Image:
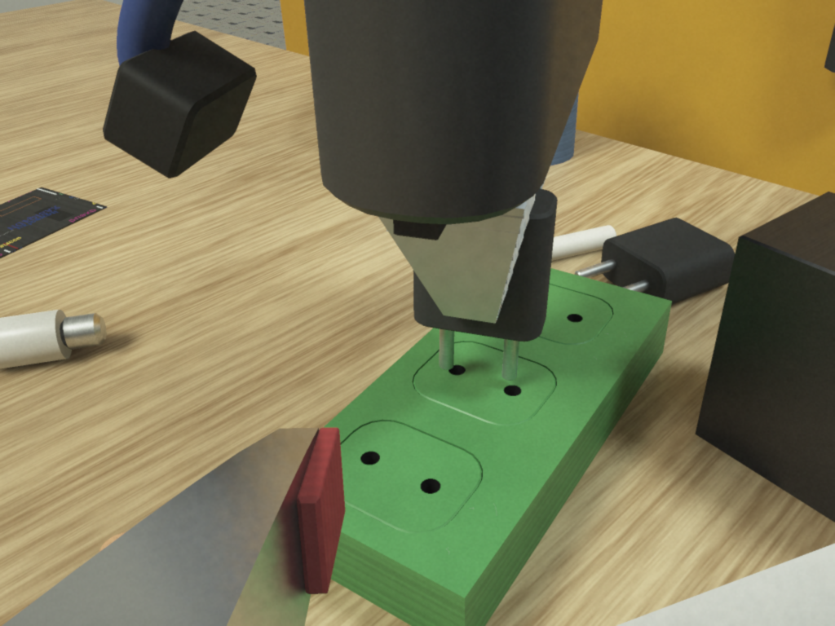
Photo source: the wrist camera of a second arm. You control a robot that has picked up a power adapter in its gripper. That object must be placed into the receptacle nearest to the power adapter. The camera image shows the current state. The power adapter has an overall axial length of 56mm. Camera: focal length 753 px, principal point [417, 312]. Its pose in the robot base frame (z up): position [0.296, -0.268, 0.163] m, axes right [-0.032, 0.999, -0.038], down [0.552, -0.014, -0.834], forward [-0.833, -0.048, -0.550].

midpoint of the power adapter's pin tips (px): [477, 371]
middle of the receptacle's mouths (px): [484, 380]
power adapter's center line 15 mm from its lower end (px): [479, 329]
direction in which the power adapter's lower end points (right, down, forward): [0.01, 0.85, 0.52]
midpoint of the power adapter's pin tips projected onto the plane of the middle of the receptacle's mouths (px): [477, 380]
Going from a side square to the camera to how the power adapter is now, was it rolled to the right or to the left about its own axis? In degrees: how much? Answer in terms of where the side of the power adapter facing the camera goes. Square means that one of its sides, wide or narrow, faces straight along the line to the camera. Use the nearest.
left, 11°
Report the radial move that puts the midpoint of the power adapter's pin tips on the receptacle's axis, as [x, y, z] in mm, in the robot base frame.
[-0.3, 2.0, 0.0]
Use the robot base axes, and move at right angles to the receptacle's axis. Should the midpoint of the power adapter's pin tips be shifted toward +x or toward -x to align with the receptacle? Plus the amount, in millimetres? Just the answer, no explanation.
-x, 0.3 mm
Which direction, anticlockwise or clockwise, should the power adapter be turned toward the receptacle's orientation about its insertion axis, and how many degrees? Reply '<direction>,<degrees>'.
clockwise,17
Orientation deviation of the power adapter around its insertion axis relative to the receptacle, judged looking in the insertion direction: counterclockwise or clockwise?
counterclockwise
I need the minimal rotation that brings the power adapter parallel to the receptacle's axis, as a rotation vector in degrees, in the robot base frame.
[2, 2, 0]
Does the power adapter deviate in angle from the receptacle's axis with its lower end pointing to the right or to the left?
left
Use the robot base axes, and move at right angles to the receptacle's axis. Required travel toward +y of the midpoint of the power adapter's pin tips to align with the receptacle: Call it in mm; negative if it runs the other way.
2.0
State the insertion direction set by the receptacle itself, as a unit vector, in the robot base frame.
[0.00, 0.00, -1.00]
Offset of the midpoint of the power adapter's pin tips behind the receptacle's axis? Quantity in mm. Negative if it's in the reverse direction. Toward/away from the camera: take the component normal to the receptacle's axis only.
-0.4
